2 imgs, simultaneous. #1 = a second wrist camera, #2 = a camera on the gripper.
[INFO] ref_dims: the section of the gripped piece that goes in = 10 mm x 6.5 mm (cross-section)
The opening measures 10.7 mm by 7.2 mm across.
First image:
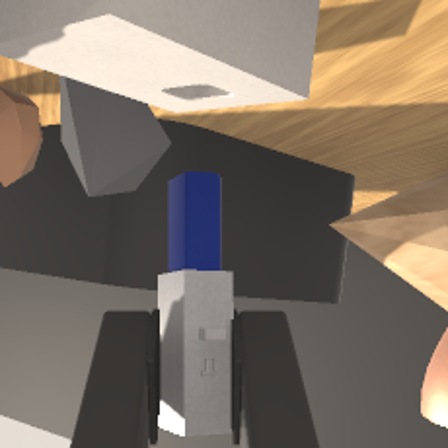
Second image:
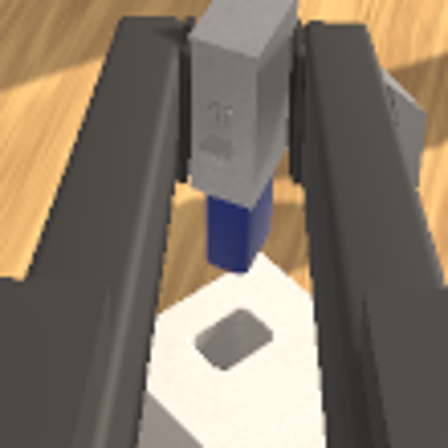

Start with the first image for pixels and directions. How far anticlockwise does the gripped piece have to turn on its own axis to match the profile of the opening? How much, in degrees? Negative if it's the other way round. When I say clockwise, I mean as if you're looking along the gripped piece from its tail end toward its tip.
-24
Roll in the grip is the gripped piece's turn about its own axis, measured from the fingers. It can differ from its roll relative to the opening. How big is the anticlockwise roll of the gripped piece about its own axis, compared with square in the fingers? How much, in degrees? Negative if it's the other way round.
-23
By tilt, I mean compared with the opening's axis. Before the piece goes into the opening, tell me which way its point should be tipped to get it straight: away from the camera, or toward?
Toward
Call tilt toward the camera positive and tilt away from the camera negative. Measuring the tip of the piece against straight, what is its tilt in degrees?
-5°
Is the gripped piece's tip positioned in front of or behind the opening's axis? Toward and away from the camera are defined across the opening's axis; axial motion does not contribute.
Behind
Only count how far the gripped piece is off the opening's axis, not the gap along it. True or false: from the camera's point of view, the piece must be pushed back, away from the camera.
False
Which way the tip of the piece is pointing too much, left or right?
It points too much to the left.
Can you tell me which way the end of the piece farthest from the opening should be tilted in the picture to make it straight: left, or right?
Left
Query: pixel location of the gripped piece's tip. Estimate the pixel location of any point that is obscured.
[194, 177]
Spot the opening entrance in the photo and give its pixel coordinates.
[197, 92]
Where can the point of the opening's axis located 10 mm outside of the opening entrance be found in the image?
[190, 155]
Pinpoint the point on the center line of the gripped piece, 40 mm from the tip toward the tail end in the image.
[194, 412]
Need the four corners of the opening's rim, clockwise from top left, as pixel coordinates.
[158, 90], [205, 83], [236, 95], [189, 100]
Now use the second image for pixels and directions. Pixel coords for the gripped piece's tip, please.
[238, 244]
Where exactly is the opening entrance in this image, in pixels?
[232, 338]
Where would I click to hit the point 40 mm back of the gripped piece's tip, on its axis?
[244, 31]
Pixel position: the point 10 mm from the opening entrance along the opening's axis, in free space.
[241, 290]
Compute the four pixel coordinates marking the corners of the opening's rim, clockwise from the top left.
[186, 340], [242, 305], [276, 336], [221, 373]
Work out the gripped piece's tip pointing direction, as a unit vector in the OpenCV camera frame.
[-0.02, 0.73, 0.69]
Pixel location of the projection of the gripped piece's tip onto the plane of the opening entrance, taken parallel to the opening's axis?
[226, 307]
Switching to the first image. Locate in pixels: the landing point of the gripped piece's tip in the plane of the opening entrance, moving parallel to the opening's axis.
[202, 101]
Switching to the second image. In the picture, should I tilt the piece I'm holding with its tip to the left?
Yes
